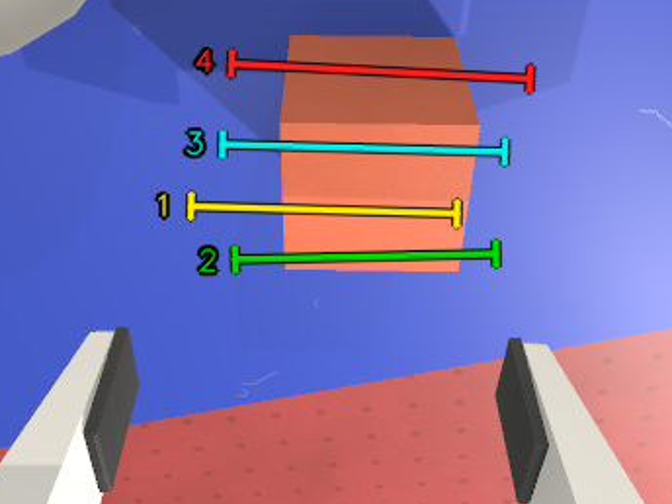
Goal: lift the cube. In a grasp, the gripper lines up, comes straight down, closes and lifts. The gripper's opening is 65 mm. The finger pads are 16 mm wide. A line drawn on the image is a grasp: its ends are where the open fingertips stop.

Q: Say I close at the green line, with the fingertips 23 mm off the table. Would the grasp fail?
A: Yes
